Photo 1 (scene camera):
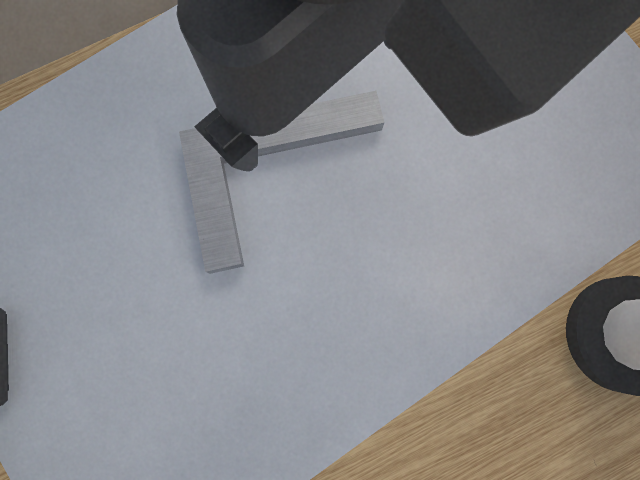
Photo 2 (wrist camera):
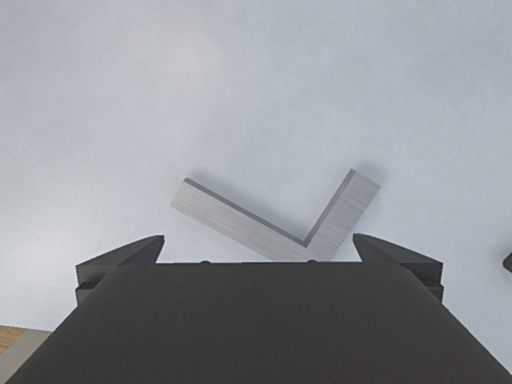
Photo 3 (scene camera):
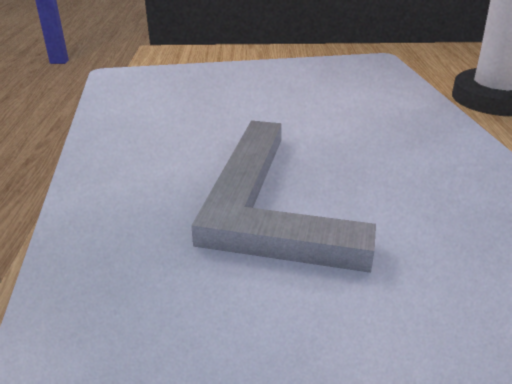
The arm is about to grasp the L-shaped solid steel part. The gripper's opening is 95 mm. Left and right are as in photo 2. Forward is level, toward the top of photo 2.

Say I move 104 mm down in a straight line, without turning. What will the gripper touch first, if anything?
Nothing
